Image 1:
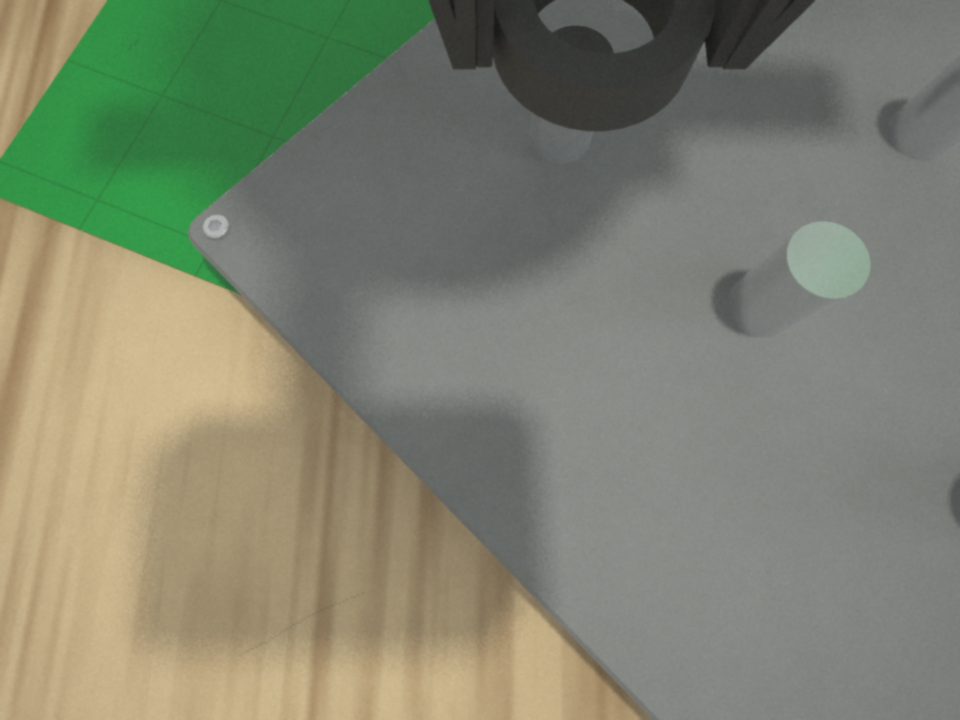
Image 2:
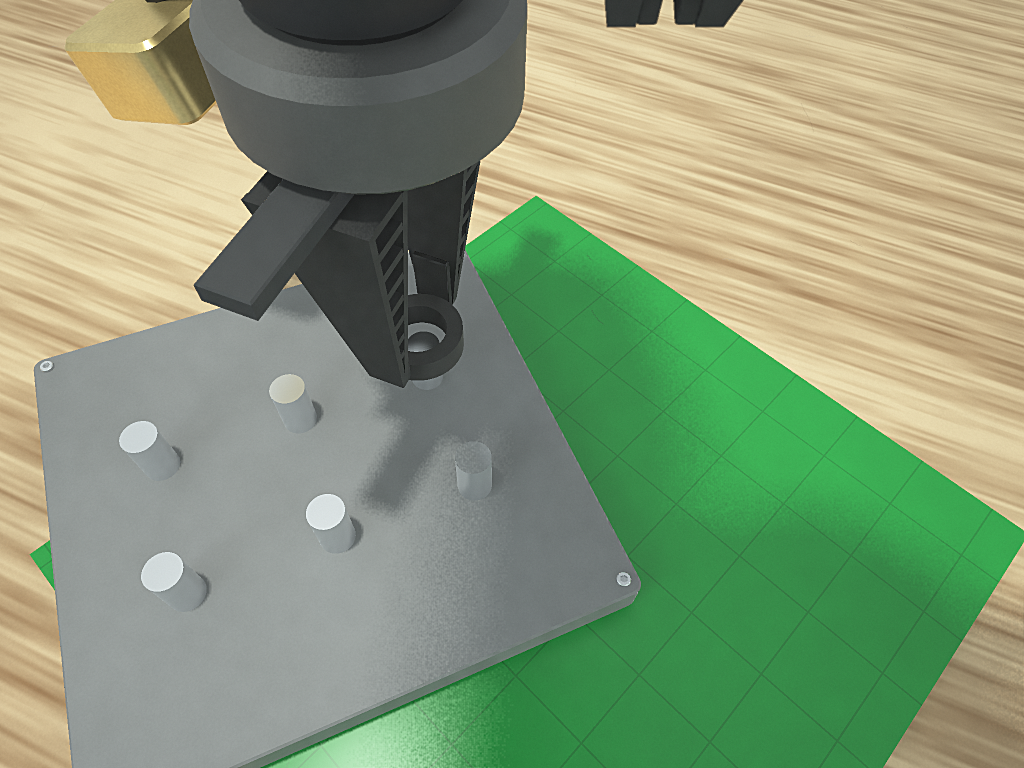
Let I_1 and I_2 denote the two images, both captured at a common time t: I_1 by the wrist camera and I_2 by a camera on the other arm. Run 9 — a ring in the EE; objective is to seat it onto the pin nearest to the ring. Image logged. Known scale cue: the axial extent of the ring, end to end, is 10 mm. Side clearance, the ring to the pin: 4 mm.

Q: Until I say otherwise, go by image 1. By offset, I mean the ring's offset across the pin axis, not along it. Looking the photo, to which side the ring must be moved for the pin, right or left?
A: Left
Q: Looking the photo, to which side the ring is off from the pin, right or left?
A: Right
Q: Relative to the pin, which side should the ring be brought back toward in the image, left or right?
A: Left
